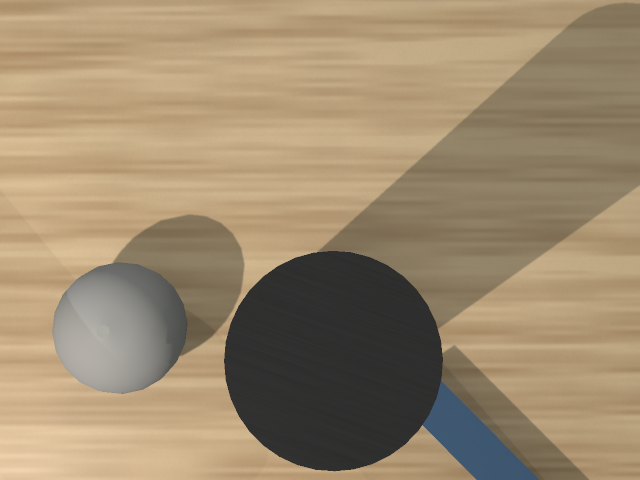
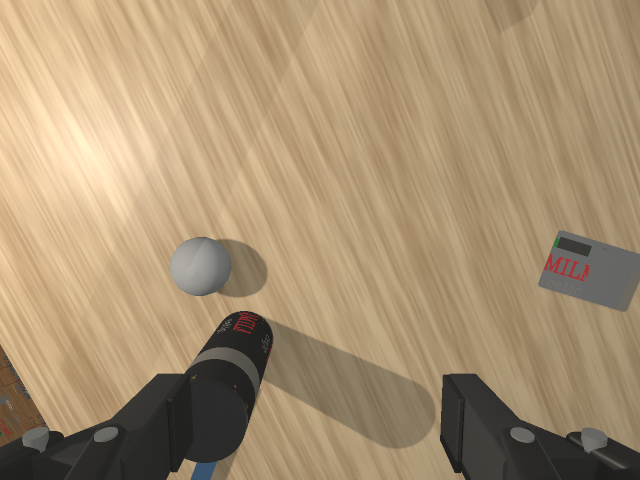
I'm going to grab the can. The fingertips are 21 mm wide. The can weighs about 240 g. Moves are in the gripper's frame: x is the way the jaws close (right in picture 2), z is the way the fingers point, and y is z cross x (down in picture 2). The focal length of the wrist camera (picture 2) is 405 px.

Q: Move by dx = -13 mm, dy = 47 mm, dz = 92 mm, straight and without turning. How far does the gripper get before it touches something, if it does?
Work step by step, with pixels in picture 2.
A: Path of the gripper's tip: (316, 407) to (296, 394)
Height above the table: 248 mm to 156 mm
Nothing is in the way.
Answer: All the way
